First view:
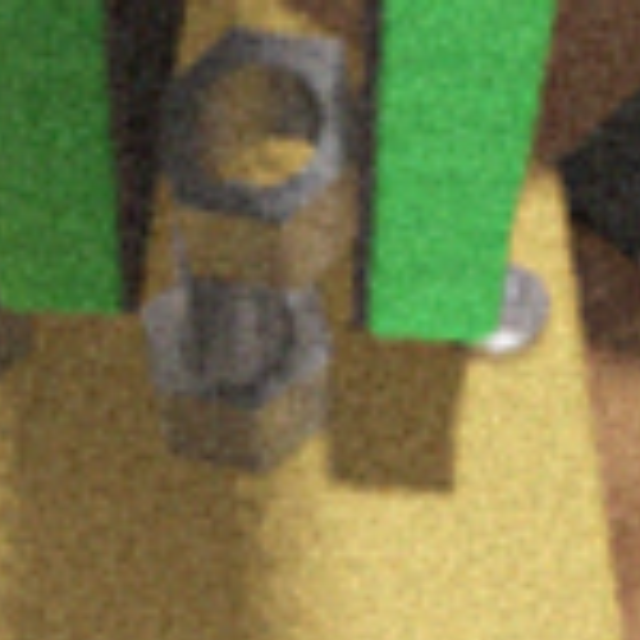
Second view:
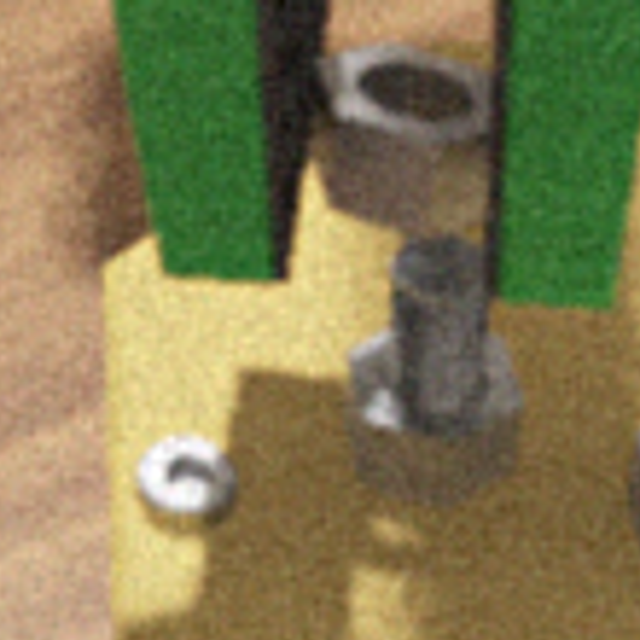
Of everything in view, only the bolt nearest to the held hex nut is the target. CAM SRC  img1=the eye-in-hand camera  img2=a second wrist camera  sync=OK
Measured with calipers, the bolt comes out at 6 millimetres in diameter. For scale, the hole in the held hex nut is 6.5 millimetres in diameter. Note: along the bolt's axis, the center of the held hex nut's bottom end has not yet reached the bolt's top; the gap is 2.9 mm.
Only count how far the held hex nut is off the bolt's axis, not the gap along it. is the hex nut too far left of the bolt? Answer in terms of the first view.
no
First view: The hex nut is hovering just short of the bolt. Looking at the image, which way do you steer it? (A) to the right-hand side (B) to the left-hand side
B
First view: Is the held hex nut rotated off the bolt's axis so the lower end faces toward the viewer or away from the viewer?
Away
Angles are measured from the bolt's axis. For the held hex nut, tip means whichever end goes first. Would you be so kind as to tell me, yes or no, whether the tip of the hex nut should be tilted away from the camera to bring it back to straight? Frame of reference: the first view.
No
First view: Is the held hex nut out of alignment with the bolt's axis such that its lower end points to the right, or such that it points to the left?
Right
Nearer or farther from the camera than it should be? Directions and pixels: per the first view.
nearer
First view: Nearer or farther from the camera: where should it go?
farther
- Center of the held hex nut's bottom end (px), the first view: (272, 199)
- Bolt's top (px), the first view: (227, 221)
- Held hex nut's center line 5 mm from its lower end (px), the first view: (257, 126)
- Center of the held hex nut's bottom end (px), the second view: (401, 191)
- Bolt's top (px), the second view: (442, 264)
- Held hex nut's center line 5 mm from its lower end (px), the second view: (415, 93)
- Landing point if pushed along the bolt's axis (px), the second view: (398, 241)
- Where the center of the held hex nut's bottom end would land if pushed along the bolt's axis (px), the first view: (275, 247)
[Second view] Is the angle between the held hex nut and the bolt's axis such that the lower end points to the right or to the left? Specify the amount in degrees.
Left, 5°
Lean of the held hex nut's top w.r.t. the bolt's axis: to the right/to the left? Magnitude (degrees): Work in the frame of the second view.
Right, 5°
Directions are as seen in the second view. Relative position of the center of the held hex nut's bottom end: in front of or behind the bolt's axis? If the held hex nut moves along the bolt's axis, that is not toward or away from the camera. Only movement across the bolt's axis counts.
Behind
